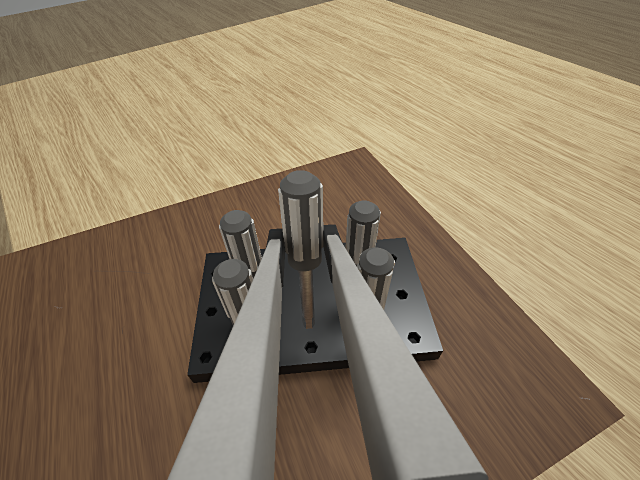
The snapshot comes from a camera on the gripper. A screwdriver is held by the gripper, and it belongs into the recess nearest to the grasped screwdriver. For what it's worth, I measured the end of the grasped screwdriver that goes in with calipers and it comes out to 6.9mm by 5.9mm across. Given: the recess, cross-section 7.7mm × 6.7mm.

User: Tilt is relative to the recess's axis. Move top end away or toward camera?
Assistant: toward
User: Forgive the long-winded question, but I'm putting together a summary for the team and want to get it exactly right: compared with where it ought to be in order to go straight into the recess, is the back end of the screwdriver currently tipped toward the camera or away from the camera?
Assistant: Away
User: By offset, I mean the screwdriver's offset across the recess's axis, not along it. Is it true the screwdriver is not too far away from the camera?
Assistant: Yes
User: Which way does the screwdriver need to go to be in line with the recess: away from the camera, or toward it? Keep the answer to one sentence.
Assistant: It needs to go away from the camera.
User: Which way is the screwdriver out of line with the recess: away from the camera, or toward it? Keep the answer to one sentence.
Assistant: It is out of line toward the camera.
